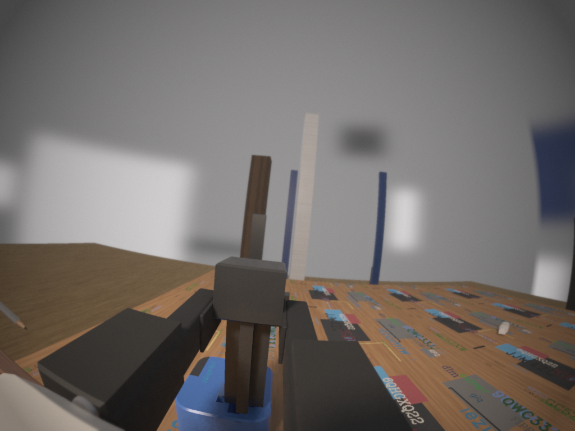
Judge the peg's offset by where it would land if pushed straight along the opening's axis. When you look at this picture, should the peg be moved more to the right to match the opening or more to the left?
left
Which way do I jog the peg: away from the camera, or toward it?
away
